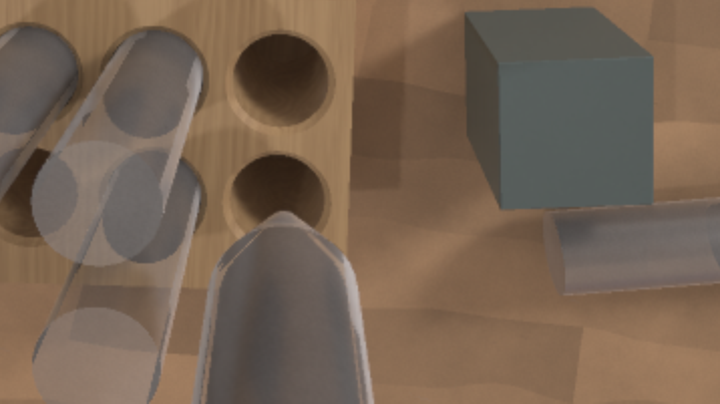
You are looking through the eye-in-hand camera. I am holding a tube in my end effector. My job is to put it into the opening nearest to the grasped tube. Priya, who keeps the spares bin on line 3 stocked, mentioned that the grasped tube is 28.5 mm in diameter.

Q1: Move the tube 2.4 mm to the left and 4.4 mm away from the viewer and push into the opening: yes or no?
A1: No. That move goes the wrong way. Shift the tube 2.4 mm to the left and 4.4 mm toward the viewer. Then slide it straight in.
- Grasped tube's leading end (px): (283, 226)
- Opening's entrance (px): (280, 83)
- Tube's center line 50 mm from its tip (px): (282, 387)
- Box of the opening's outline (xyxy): [232, 36, 328, 129]
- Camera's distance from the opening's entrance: 27.5 cm
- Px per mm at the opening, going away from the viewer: 3.2
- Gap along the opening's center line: 74.9 mm
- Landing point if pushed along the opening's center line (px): (287, 97)
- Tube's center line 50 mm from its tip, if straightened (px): (277, 387)
